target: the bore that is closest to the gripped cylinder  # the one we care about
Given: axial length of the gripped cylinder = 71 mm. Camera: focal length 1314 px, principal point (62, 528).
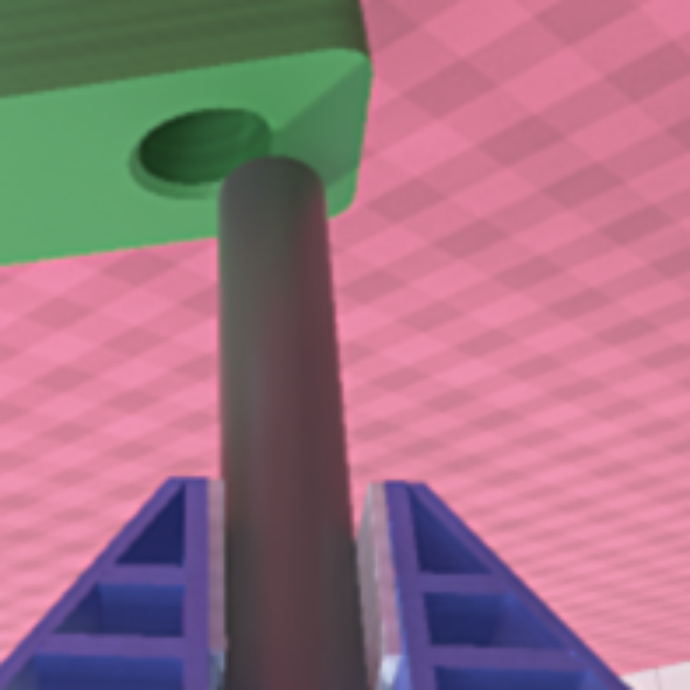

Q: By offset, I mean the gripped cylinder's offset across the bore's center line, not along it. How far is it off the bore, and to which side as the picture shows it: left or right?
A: 6.6 mm to the right
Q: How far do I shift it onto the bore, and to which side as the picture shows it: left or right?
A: 6.6 mm to the left
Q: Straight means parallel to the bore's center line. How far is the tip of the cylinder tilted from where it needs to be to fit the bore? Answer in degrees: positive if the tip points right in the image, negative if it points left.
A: +4.1°
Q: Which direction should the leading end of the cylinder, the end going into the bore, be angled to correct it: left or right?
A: left
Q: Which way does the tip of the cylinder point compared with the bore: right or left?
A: Right
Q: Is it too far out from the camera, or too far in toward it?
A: Too far out from the camera, 7.8 mm.
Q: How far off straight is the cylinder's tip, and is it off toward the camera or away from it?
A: 20.9°, away from the camera
